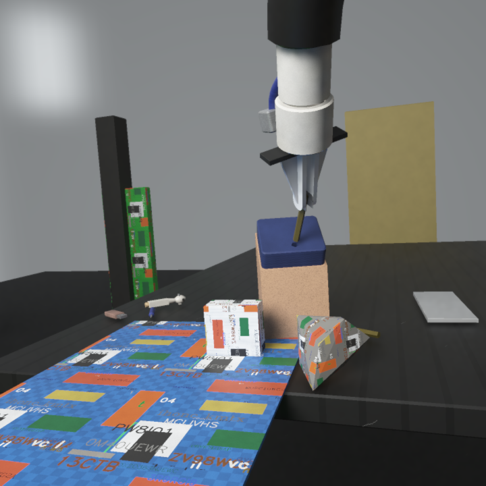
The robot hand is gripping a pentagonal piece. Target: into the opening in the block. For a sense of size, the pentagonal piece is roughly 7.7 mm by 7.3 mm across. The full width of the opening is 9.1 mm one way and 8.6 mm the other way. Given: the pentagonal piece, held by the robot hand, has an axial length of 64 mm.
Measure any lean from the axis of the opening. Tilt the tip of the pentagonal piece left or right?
Right
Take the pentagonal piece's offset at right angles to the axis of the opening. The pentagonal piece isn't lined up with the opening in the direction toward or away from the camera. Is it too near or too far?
Too far
